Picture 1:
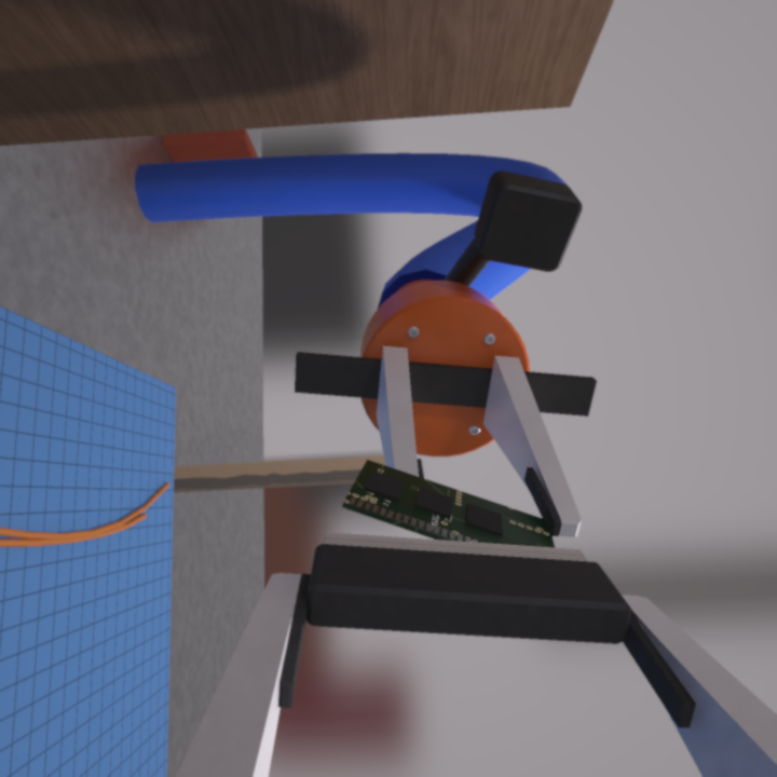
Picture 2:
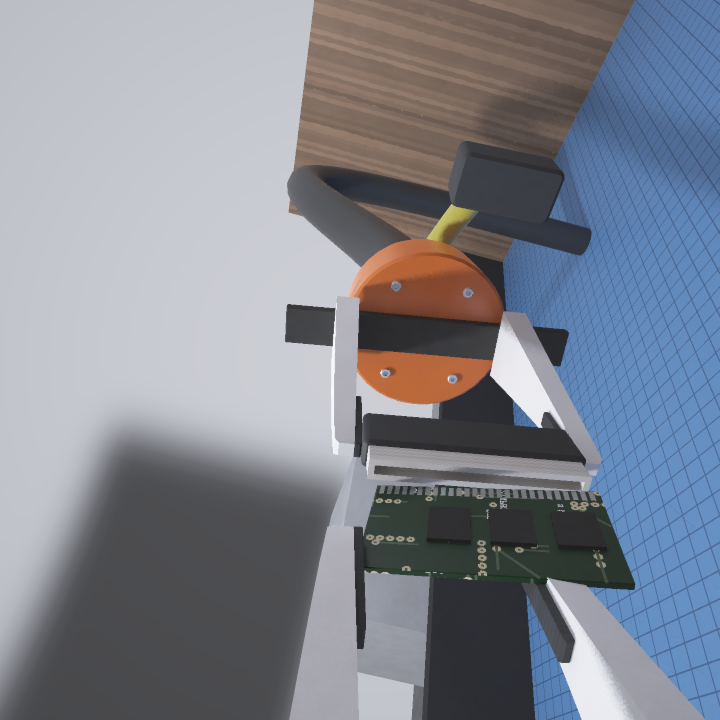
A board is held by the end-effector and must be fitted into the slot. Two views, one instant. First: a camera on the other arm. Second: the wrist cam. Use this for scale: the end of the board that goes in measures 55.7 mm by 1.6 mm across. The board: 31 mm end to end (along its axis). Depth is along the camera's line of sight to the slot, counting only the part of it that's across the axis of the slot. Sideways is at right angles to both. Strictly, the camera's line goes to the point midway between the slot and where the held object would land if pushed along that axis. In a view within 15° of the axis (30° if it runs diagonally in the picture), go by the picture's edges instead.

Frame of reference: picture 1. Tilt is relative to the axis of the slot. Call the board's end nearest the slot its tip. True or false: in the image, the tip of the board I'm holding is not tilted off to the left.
False
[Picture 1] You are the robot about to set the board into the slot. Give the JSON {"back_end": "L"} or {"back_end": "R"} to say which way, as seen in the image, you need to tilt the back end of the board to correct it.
{"back_end": "L"}
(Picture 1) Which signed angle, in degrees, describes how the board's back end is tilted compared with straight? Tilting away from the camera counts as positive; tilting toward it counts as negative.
+3.7°
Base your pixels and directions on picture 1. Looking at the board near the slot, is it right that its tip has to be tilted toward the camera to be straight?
No
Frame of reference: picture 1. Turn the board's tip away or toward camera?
away
